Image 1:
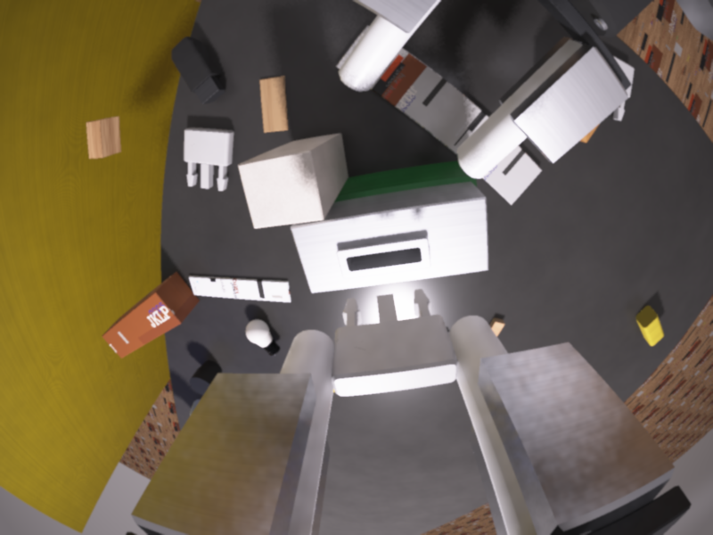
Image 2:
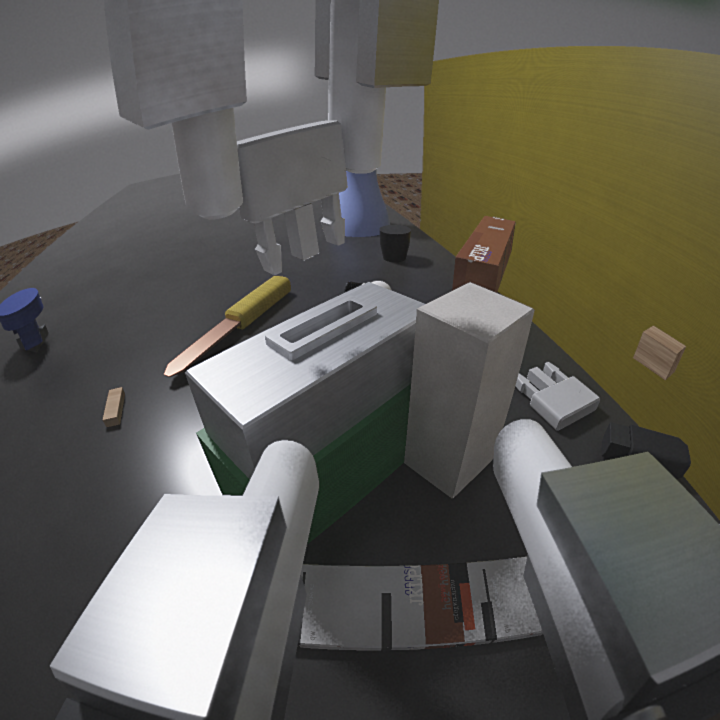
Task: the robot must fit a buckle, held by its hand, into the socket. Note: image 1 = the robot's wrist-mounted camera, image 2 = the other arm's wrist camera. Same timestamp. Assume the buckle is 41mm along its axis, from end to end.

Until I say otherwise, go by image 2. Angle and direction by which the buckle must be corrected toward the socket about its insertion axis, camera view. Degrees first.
3° counterclockwise

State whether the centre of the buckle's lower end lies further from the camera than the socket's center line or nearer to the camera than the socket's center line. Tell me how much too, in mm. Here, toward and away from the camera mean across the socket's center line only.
further, 4.9 mm

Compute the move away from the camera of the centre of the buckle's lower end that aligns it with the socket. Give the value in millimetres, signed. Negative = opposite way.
-4.9

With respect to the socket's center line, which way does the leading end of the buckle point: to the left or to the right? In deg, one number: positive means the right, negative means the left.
5

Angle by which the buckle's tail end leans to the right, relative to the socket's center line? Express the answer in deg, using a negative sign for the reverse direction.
-5

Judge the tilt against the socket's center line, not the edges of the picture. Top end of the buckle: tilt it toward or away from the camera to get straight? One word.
away

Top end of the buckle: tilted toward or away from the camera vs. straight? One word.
toward
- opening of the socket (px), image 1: [383, 259]
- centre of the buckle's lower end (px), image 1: [385, 300]
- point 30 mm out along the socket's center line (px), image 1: [381, 299]
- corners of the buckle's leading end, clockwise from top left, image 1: [347, 298], [422, 288], [423, 302], [350, 312]
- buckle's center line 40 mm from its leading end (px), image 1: [395, 379]
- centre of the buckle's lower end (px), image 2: [305, 255]
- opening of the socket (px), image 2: [323, 319]
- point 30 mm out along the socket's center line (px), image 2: [317, 235]
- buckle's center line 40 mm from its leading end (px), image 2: [286, 133]
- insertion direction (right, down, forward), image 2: [0.02, 0.81, 0.59]
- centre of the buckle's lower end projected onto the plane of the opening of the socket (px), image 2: [310, 314]
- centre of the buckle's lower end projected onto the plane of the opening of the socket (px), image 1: [386, 272]

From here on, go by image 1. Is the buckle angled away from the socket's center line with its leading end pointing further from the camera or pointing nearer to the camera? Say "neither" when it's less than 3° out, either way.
neither
